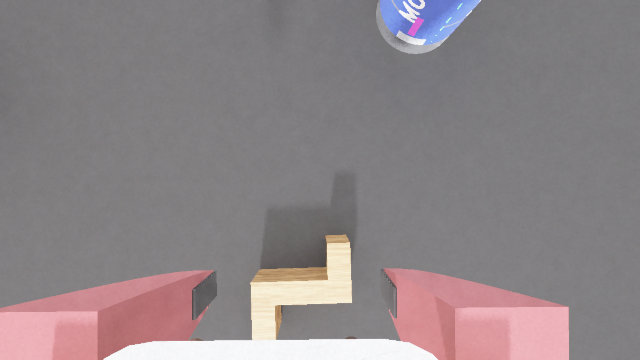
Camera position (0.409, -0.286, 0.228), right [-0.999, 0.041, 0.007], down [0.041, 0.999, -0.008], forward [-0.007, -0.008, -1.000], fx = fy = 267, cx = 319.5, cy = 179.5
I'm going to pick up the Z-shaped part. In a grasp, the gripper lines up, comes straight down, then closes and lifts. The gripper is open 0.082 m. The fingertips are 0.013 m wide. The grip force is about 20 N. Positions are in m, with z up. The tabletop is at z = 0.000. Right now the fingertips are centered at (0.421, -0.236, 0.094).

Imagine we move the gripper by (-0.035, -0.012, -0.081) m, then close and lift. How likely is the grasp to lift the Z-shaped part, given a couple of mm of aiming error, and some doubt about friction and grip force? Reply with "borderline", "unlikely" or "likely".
borderline
